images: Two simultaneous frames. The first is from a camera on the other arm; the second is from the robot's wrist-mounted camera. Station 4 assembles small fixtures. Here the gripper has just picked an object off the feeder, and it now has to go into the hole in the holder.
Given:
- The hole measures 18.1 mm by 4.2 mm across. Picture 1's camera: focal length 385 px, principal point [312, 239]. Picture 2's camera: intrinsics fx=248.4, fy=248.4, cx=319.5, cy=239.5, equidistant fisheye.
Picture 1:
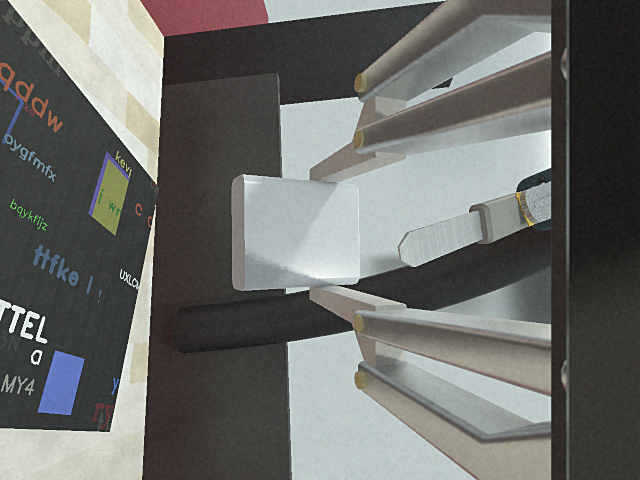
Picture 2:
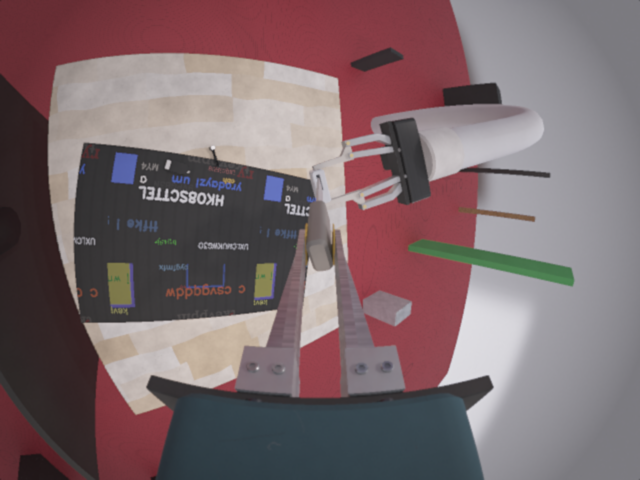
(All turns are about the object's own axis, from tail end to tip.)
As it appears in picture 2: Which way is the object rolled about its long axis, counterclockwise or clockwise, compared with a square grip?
counterclockwise

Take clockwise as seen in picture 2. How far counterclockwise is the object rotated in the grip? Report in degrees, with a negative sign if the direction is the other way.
+14

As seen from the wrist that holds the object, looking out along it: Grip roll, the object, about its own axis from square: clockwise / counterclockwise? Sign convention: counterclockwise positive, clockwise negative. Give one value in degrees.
+14

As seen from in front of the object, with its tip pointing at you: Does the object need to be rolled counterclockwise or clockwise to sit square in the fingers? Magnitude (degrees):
counterclockwise, 14 degrees
